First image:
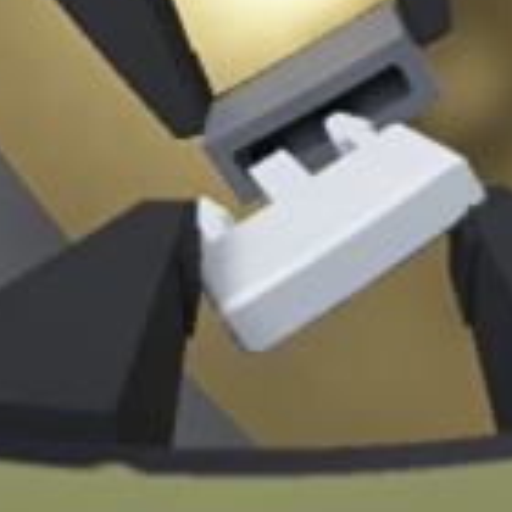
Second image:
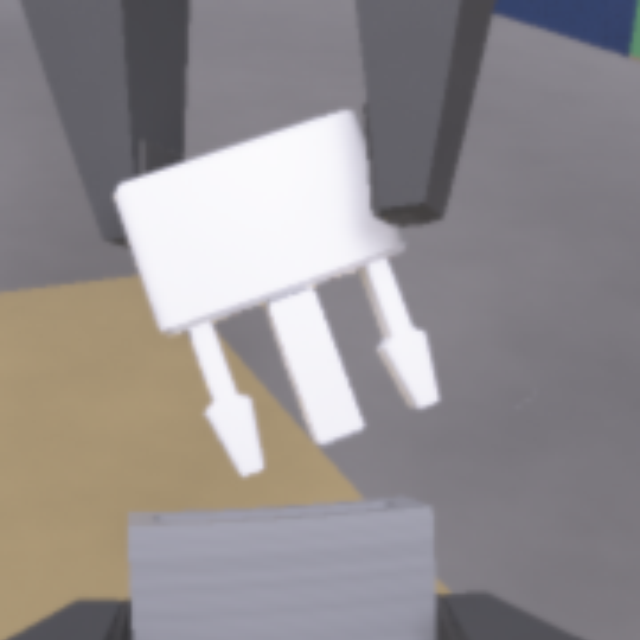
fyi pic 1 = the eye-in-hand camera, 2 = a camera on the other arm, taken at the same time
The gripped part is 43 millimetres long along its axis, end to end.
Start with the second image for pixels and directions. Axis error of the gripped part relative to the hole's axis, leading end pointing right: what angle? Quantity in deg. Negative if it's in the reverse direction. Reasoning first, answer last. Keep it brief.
Leading end at [339, 437]
30 mm back along its center line: [265, 235]
If it were straight, that would be at [327, 224]
The difference has a component of 63.1 px left
At about 7.12 px/mm, that's 63.1 / 7.12 = 8.9 mm
Its back end leans asin(8.9 / 30) = 17° that way, so its leading end points right
Final answer: 17
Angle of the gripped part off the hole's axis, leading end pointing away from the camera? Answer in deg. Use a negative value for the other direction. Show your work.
If it were straight, the gripped part would be seen about 87° from end-on
It's seen about 83° from end-on
Its back end leans 87 - 83 = 4° towards the camera, so its leading end points away from the camera
Final answer: 4
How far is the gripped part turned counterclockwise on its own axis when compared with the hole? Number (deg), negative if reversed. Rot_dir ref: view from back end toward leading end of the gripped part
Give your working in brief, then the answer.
Across its leading end, its midline runs from [240, 474] to [434, 399]
Matched to the hole, that would run from [240, 474] to [433, 399]
So it's rolled about 2° clockwise
Final answer: -2
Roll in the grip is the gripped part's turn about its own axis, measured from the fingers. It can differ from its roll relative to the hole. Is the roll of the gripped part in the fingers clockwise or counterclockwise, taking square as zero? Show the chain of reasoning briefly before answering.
Across its leading end, its midline runs from [240, 474] to [434, 399]
Square in the fingers, that would run from [248, 464] to [436, 405]
So it's rolled about 29° counterclockwise
Final answer: Counterclockwise
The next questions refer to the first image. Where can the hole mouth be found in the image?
[322, 124]
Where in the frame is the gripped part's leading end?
[274, 173]
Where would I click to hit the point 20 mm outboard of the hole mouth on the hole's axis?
[325, 173]
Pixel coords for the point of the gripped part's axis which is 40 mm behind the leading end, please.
[351, 253]
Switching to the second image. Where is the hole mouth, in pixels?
[275, 512]
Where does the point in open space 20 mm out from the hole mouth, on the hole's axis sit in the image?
[269, 369]
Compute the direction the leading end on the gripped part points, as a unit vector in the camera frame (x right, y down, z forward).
[0.34, 0.92, -0.20]
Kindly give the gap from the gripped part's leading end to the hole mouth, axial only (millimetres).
10.0 mm
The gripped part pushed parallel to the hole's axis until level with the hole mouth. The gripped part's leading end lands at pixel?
[342, 508]
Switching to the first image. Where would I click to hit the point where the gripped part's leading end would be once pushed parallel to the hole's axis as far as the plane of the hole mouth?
[275, 149]
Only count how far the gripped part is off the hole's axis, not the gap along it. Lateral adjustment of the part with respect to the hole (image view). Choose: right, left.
Right
